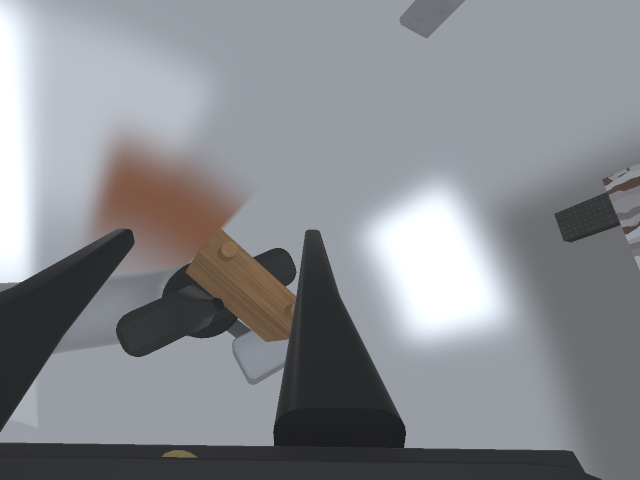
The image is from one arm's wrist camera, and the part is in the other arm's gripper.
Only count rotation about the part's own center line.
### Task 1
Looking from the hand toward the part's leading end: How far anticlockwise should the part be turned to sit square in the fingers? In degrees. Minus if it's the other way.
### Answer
23.5

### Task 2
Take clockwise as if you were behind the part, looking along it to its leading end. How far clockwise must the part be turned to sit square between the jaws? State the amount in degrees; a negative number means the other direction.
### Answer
-23.5

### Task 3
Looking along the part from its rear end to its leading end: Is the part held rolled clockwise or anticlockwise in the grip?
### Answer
clockwise

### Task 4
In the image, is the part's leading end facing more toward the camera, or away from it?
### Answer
toward
